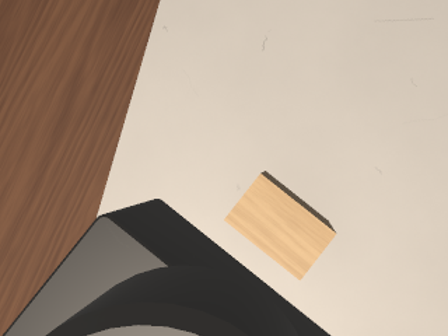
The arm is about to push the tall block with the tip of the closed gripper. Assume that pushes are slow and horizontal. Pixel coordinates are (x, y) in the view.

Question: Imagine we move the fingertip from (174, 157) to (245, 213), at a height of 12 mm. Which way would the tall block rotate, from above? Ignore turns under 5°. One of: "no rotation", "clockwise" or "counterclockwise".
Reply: counterclockwise
